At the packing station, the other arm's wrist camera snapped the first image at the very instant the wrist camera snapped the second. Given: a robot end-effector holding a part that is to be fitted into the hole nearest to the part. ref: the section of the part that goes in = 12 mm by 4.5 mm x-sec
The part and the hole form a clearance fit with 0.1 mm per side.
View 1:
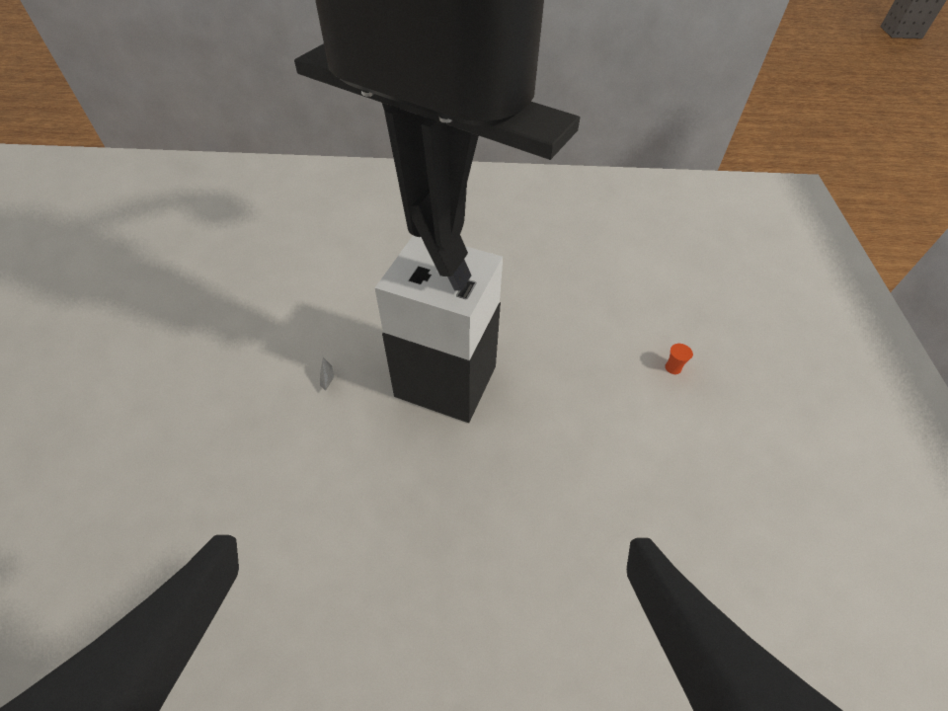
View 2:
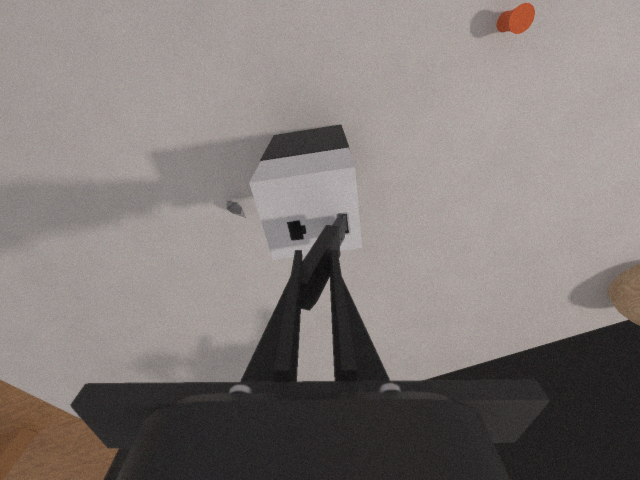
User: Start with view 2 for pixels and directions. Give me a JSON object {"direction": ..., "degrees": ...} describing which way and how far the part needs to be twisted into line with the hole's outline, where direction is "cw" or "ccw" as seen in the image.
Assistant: {"direction": "ccw", "degrees": 5}

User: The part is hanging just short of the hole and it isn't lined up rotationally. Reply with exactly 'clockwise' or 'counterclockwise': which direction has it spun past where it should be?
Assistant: clockwise

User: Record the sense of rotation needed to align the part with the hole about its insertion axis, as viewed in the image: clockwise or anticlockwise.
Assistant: anticlockwise

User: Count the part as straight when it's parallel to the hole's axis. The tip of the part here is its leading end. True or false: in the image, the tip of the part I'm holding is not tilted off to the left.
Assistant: True

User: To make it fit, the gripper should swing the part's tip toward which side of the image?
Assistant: Left

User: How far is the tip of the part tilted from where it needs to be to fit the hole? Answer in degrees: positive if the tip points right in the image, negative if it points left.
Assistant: +22°

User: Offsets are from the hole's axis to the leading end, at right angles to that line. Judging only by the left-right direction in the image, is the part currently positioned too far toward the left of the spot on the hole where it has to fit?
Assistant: Yes

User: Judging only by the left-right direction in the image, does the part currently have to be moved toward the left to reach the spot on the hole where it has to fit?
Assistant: No

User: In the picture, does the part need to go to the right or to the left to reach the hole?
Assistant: It needs to go to the right.

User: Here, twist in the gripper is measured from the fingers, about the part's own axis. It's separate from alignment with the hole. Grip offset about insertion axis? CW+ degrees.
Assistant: -5°
